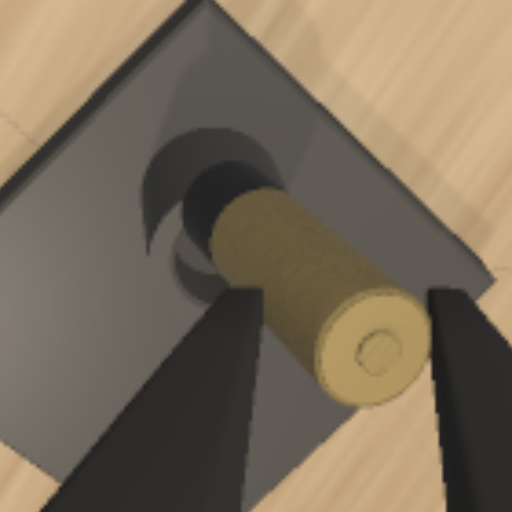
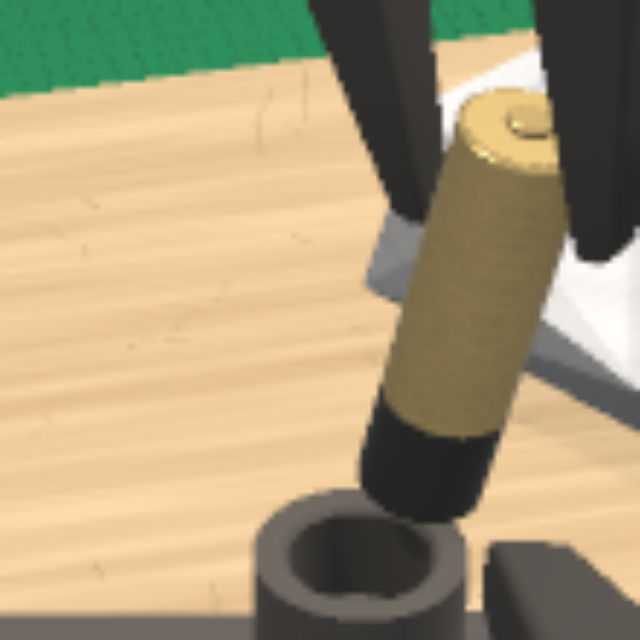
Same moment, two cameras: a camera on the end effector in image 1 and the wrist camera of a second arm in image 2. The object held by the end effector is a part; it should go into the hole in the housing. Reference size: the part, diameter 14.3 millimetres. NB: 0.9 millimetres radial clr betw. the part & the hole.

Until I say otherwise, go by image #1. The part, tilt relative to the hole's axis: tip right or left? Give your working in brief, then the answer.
Tip at (228, 207)
50 mm back along its center line: (376, 350)
If it were straight, that would be at (278, 378)
The difference has a component of 102.1 px right
At about 9.28 px/mm, that's 102.1 / 9.28 = 11.0 mm
Its rear end leans asin(11.0 / 50) = 13° that way, so its tip points left
=> left
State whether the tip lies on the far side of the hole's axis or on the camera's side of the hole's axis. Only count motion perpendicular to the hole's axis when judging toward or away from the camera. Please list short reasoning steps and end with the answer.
Image #1: tip at (228, 207), hole at (229, 260)
Image #2: tip at (418, 481), hole at (360, 552)
Let g be the gap along the axis, d the offset away from image #1's camera, and s the offset to the right in image #1
s ≈ 2.0 mm
In image #1 it looks -7.3 mm out along the axis: 0.42 g + 0.91 d - 0.01 s = -7.3
In image #2 it looks 8.1 mm out along the axis: 0.79 g - 0.55 d - 0.29 s = 8.1
Solving: g = 4.1 mm, d = -9.9 mm
=> camera's side
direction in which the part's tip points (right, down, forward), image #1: [-0.39, -0.32, 0.86]
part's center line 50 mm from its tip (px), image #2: (528, 127)
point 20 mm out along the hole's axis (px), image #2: (363, 405)
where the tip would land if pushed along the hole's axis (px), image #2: (417, 511)
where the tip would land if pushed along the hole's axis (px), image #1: (225, 197)
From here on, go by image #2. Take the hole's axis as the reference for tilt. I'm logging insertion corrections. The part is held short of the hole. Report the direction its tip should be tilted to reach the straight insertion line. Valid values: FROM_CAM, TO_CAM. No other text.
TO_CAM
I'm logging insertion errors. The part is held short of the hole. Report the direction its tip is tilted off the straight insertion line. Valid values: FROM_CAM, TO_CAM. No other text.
FROM_CAM
